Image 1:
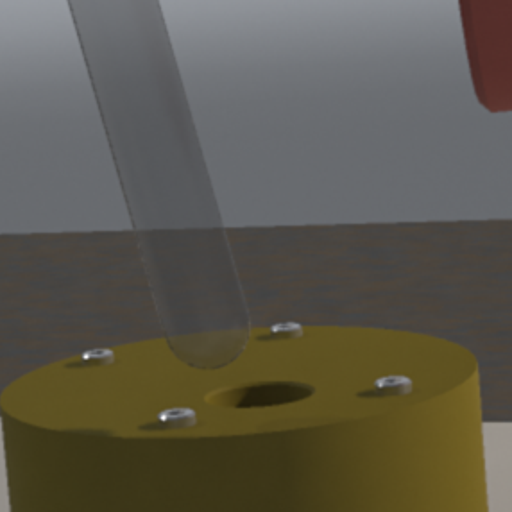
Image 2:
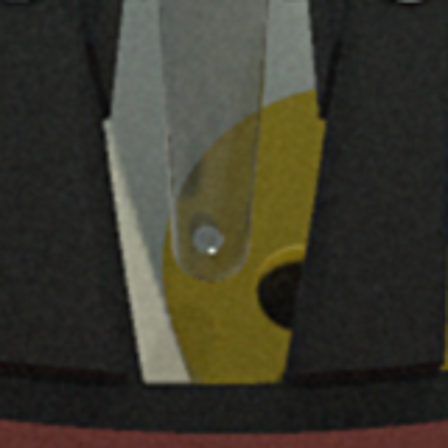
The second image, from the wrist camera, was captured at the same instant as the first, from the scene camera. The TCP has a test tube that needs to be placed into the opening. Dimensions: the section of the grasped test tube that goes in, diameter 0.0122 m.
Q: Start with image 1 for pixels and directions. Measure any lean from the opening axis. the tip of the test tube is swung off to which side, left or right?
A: right
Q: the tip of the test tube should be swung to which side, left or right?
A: left
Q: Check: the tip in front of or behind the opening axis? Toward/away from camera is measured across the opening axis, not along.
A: in front
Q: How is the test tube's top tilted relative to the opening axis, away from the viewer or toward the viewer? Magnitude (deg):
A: 3.1° away
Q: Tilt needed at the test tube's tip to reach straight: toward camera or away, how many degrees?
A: Away, 3.1°
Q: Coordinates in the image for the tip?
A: (218, 366)
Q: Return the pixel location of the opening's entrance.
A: (259, 394)
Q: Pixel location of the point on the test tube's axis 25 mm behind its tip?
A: (169, 195)
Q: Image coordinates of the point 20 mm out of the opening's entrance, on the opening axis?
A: (248, 260)
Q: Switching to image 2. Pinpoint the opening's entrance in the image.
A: (301, 288)
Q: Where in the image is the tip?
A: (210, 262)
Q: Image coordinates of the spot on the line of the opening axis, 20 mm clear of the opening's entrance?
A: (314, 253)
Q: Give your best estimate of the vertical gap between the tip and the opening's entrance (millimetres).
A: 8
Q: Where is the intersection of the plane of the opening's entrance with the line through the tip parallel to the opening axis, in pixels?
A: (211, 275)
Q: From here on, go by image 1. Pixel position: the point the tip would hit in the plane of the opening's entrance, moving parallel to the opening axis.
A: (223, 421)
